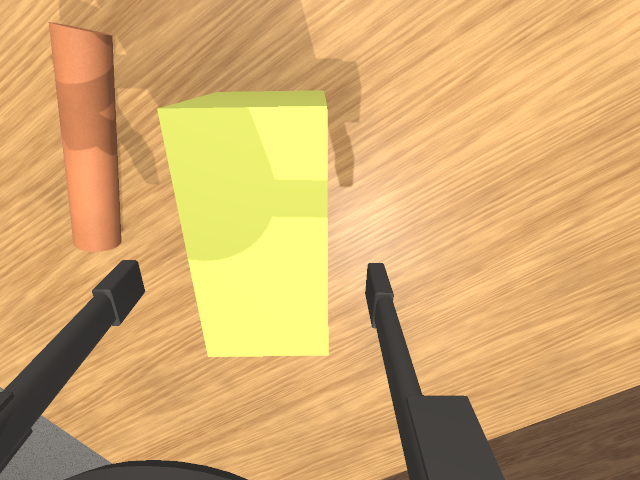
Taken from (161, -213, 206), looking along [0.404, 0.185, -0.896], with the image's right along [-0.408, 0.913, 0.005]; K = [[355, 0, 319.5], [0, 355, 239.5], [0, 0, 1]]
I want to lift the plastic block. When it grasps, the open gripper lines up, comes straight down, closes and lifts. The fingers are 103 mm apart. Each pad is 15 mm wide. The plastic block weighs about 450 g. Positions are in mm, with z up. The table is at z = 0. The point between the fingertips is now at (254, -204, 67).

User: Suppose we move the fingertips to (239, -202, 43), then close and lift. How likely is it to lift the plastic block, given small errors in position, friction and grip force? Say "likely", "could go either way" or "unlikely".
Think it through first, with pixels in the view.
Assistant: Open fingertips: (174, 230) and (377, 233)
Their height above the table: 43 mm
Way in: clear.
The fingers overlap it by 36 mm from their tips.
Width at the pads: 57 mm
Once gripped, the pads press on it head-on.
Weight: about 450 g
Center of mass: (269, 215), 8 mm horizontally from the middle of where it's gripped
The pads can hold that.
Answer: likely

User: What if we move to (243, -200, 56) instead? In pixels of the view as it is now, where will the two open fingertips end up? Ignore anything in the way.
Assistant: (167, 250) and (381, 252)

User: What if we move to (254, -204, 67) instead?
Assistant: (142, 276) and (366, 278)

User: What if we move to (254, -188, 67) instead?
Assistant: (177, 289) and (397, 291)

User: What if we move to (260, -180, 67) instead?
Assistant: (189, 304) and (403, 306)
